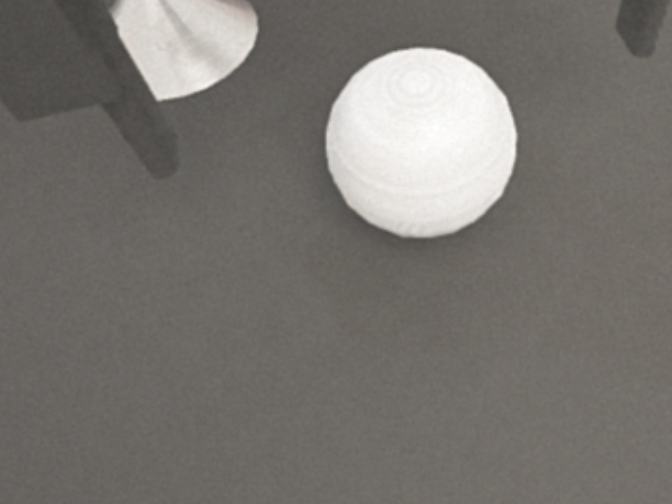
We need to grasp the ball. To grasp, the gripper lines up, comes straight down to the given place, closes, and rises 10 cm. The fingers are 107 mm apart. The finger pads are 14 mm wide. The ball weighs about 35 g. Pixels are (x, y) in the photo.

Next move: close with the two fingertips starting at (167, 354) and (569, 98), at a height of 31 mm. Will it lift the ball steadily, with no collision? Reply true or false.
false
